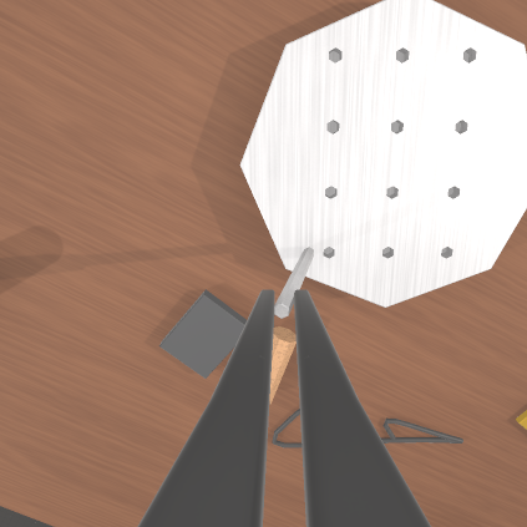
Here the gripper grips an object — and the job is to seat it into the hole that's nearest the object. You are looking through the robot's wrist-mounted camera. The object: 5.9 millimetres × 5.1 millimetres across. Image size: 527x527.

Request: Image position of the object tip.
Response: x=309, y=252

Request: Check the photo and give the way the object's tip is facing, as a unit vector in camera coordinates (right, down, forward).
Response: [0.21, -0.25, 0.95]

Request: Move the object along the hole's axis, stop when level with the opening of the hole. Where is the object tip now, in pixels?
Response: x=309, y=251

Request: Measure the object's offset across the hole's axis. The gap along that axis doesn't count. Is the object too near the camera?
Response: Yes

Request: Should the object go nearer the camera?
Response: No

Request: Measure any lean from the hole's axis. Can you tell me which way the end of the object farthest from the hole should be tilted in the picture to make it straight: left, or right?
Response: Right

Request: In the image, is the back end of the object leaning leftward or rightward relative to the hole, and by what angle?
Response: Leftward, 11°
